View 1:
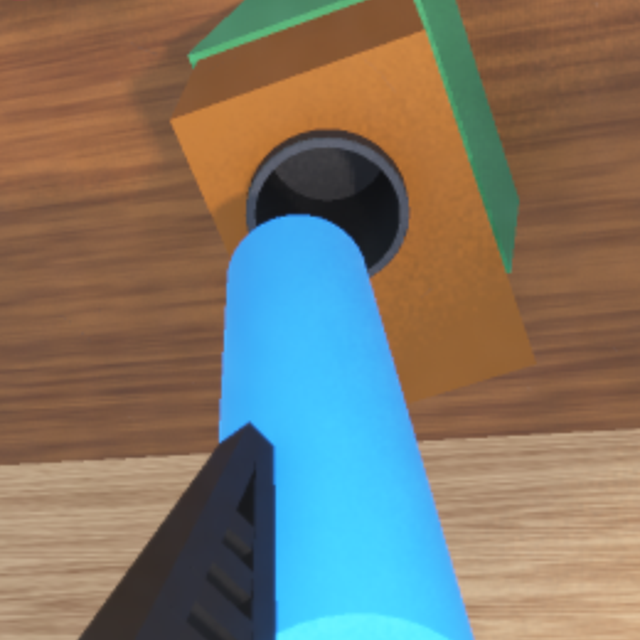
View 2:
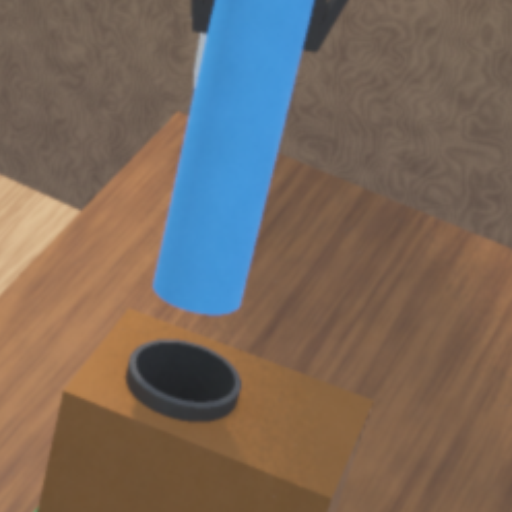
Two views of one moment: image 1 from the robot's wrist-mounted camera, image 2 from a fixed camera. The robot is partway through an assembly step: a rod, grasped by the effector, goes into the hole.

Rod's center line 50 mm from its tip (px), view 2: (229, 149)
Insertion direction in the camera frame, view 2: [-0.15, 0.87, 0.48]
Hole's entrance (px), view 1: (327, 215)
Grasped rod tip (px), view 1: (297, 281)
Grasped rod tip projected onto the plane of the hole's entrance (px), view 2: (174, 378)

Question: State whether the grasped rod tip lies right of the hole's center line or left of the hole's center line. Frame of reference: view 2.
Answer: Left

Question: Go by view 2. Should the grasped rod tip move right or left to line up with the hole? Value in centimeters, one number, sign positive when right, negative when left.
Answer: 0.3
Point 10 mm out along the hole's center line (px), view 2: (191, 347)
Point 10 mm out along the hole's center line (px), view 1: (327, 233)

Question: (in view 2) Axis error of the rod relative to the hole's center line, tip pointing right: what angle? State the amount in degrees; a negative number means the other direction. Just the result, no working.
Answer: 2

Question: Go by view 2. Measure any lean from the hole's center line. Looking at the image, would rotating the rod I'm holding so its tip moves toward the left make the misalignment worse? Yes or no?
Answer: No
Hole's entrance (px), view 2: (185, 371)

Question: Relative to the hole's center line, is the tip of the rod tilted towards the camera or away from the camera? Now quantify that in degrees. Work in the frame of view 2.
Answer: Towards, 6 degrees

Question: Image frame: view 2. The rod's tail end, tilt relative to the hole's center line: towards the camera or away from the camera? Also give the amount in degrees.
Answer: Away, 6 degrees

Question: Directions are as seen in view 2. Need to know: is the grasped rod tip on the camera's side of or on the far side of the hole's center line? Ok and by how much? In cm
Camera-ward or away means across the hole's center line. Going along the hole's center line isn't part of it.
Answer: Camera's side, 0.6 cm
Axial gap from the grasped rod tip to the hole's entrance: 3.4 cm
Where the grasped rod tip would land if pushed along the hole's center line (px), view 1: (301, 217)
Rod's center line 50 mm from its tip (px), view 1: (311, 400)
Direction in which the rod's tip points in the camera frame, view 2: [-0.15, 0.91, 0.39]
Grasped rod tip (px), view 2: (196, 293)

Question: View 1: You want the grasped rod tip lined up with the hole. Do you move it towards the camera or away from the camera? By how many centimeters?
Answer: Towards, 0.1 cm
